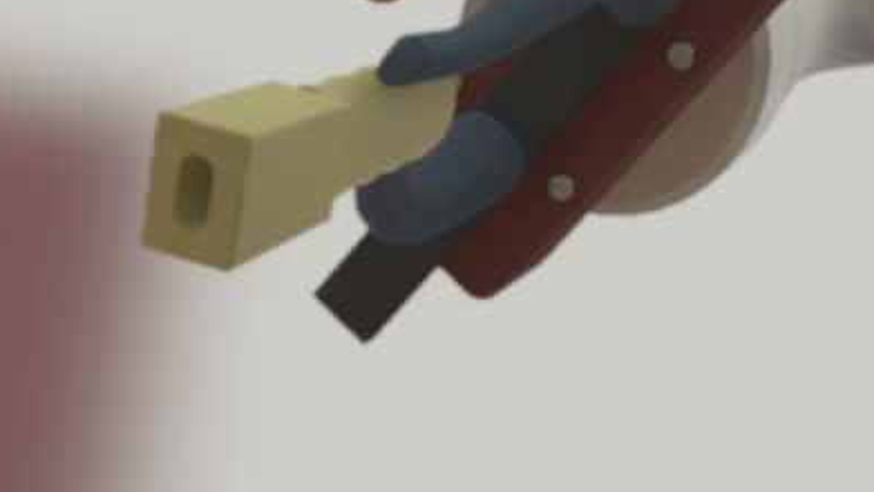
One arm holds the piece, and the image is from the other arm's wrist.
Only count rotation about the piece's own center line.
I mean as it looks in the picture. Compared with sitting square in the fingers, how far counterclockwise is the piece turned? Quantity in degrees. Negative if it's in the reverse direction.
29

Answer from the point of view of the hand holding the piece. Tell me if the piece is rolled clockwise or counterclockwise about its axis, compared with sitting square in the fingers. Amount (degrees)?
Clockwise, 29°
